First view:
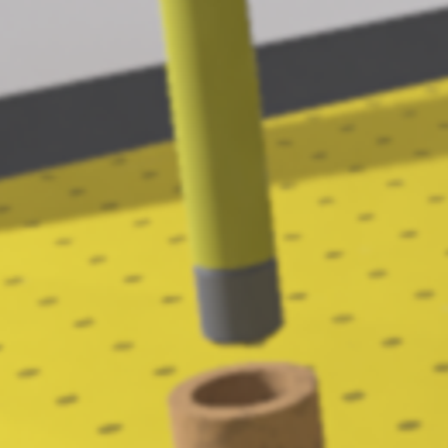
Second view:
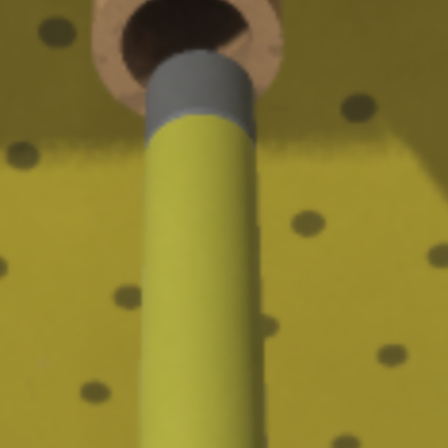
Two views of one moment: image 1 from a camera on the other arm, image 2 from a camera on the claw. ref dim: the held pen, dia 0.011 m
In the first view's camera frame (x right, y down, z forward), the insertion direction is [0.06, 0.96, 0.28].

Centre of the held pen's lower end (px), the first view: (244, 334)
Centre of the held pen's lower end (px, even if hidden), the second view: (200, 90)
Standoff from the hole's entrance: 7.2 mm
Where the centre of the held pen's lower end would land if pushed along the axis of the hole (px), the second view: (200, 47)
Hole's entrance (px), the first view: (243, 388)
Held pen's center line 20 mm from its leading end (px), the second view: (201, 219)
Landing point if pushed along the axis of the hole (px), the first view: (250, 385)
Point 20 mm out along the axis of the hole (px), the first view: (224, 246)
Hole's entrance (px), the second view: (187, 47)
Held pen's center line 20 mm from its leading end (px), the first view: (227, 190)
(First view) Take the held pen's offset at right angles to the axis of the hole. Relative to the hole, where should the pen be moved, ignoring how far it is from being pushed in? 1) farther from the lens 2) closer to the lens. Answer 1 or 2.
2
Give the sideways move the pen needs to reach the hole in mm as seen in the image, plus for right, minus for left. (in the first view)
-1.0 mm
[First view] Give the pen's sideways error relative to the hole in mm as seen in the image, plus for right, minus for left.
+1.0 mm
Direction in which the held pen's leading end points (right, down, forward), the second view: [-0.01, -0.78, 0.63]
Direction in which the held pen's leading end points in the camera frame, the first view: [0.05, 0.96, 0.28]
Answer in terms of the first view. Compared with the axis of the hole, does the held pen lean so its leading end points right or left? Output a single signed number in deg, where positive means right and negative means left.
-0.4
